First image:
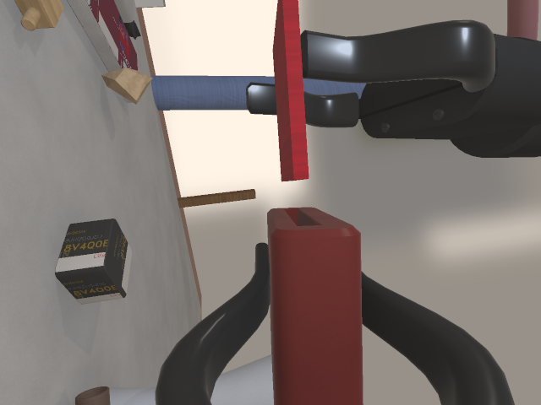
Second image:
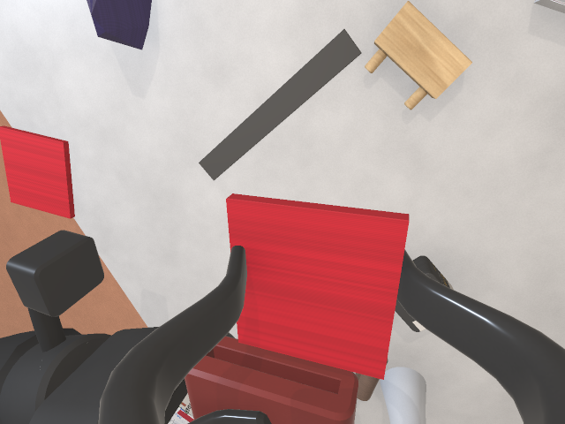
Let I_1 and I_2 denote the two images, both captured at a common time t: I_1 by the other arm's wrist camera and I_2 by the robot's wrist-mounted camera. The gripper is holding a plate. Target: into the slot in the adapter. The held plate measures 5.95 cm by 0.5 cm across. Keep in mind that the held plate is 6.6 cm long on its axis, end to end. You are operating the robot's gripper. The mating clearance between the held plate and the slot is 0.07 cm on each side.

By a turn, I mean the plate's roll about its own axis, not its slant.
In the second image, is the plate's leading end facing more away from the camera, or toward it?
away
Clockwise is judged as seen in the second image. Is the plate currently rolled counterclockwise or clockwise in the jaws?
clockwise
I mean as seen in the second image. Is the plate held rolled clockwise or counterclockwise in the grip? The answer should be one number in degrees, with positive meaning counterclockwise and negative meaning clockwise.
-19.9
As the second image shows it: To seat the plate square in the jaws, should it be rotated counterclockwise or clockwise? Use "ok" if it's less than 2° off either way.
counterclockwise
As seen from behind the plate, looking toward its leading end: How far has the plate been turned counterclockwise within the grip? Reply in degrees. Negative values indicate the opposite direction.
-19.9
